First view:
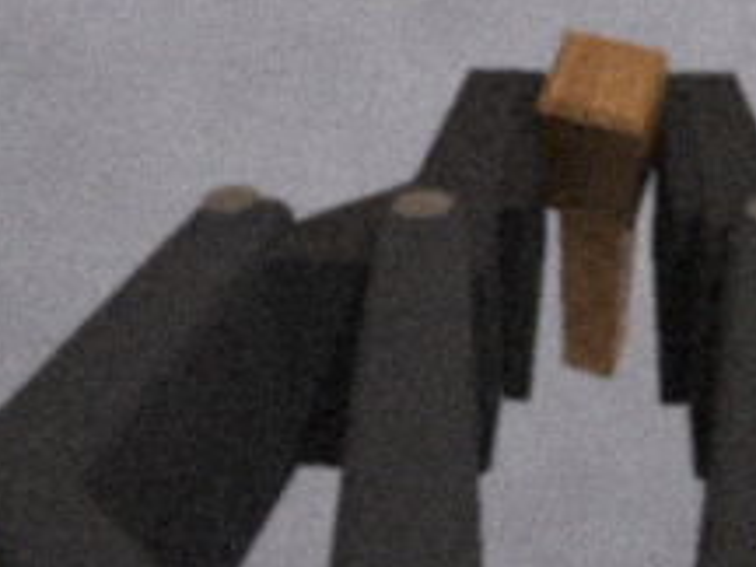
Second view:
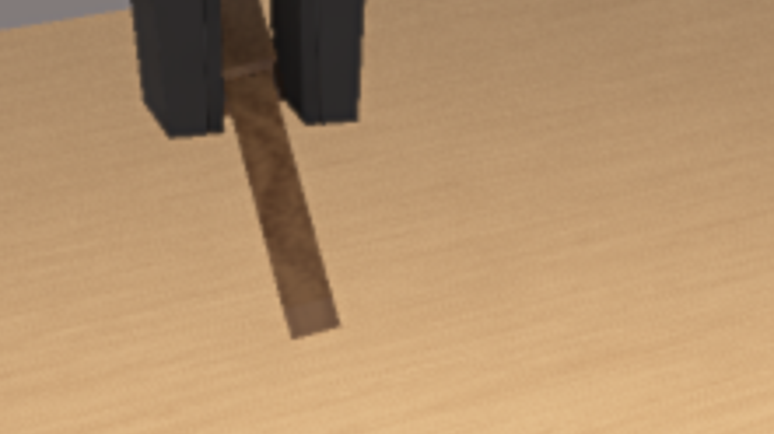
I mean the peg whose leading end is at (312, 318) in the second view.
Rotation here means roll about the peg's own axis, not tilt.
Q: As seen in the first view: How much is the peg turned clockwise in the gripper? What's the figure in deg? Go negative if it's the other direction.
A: 16
